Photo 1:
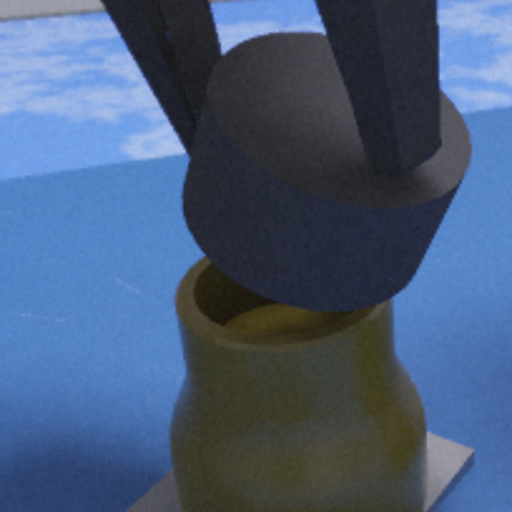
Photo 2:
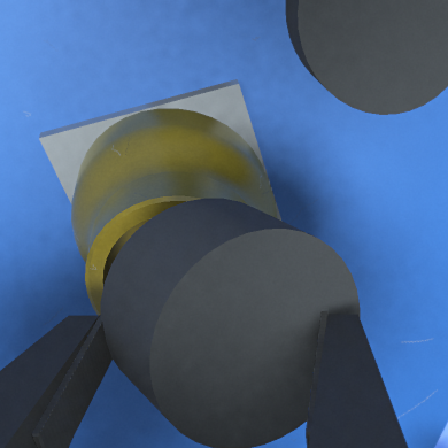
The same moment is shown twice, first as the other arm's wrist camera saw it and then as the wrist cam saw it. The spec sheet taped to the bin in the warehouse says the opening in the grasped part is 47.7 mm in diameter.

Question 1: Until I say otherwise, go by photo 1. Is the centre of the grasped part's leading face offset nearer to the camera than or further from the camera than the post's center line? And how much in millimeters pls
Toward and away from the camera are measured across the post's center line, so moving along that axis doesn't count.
nearer, 2.6 mm

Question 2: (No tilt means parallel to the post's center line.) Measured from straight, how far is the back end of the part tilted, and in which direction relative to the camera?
15.7°, toward the camera

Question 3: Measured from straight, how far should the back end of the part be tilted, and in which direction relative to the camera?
15.7°, away from the camera

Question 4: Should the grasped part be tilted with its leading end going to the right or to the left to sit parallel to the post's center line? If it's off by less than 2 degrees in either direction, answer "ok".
right

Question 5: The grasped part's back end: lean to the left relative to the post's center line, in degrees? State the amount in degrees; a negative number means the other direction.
-18.2
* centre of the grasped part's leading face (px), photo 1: [304, 216]
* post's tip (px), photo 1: [282, 282]
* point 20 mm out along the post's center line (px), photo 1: [274, 200]
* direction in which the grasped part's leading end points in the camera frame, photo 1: [-0.25, 0.70, 0.67]
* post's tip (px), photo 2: [182, 282]
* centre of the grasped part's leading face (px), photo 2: [207, 302]
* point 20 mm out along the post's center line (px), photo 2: [184, 321]
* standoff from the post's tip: 17.0 mm
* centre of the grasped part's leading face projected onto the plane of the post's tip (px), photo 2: [203, 270]
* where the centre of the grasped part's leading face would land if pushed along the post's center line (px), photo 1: [310, 286]
